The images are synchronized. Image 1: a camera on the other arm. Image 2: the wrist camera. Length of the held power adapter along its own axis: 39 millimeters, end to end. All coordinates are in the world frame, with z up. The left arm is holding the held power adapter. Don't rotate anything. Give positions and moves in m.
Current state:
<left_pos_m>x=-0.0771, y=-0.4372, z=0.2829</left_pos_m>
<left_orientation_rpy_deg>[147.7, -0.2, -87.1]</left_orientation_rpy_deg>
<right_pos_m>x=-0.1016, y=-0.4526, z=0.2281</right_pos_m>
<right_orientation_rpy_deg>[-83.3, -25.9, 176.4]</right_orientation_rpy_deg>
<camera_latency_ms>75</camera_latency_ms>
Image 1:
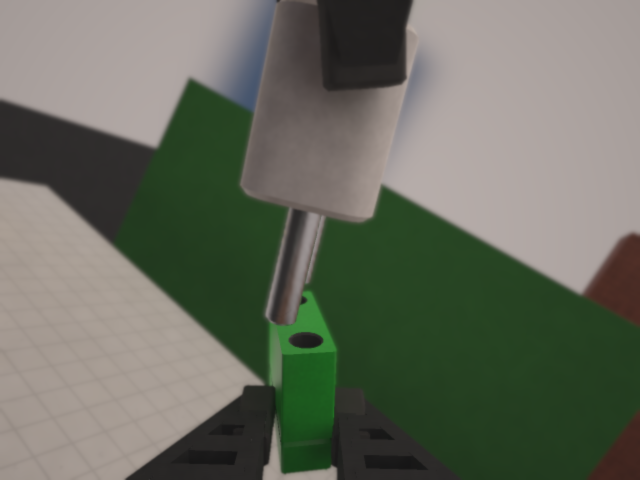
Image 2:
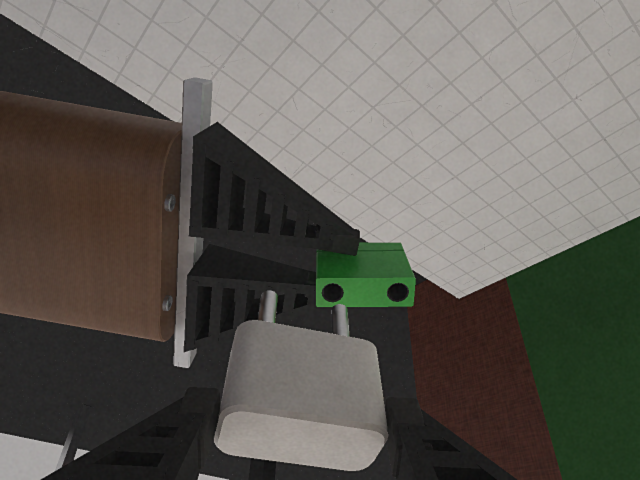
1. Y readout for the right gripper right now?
-0.4526
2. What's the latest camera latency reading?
75 ms
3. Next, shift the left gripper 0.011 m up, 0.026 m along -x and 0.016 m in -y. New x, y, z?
x=-0.1031, y=-0.4532, z=0.2939
